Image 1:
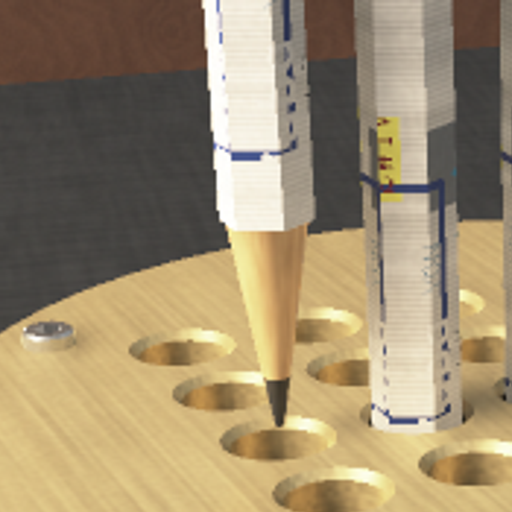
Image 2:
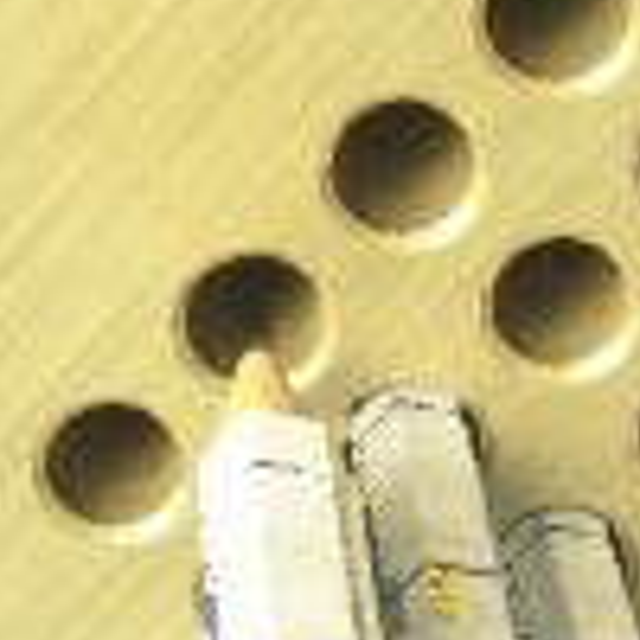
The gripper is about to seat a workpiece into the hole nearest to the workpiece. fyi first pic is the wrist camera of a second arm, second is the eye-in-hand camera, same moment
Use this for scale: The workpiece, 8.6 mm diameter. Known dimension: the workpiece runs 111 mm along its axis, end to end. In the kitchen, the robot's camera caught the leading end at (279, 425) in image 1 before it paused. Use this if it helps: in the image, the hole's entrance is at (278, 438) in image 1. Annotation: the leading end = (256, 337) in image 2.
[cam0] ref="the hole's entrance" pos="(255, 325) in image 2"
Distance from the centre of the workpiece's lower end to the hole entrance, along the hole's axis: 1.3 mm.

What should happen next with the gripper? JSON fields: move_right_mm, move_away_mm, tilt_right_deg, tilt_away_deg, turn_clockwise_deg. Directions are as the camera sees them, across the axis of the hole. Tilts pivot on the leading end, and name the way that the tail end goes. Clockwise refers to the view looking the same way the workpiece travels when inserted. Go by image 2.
{"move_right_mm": 0.0, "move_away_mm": -0.3, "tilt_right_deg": 0, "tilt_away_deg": 0, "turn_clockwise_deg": 0}
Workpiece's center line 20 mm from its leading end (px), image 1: (266, 212)
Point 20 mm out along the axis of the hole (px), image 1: (264, 226)
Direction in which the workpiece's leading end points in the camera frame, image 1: [0.03, 0.87, 0.49]
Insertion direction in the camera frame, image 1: [0.03, 0.87, 0.50]
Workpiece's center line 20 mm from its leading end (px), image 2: (272, 478)
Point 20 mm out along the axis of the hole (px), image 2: (269, 464)
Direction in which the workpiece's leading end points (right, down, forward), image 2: [-0.01, -0.59, 0.81]
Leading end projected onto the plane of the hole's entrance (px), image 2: (255, 329)
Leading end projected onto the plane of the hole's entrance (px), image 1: (280, 438)
